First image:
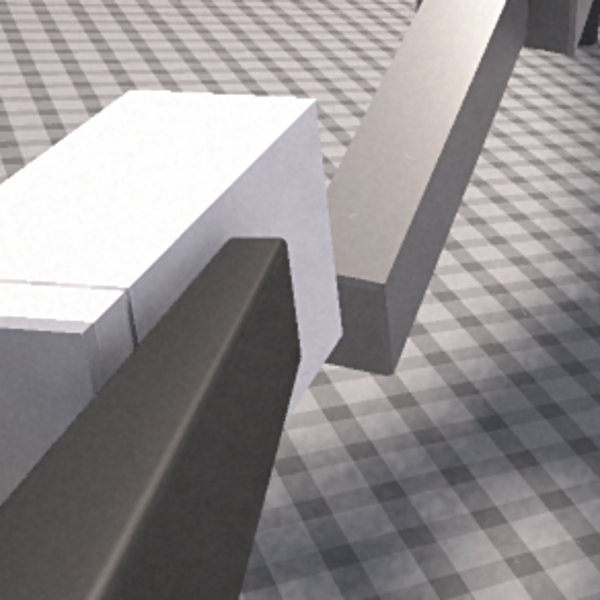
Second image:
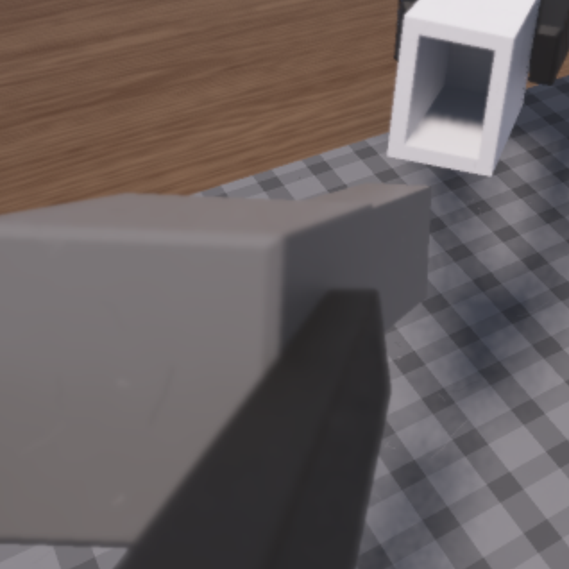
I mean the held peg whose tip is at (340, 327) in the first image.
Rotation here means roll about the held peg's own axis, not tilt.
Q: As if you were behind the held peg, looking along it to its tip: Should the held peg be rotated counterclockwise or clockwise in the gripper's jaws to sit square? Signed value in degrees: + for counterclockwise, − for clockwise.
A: 3
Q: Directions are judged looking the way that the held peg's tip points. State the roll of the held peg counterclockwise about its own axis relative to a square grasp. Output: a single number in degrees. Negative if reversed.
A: -3
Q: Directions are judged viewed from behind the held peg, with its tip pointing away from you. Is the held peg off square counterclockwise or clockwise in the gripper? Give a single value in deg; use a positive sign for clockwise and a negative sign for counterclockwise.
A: 3
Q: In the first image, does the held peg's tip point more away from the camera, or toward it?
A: Toward
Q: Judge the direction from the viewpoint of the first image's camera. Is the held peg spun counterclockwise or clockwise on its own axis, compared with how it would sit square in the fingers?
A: Counterclockwise
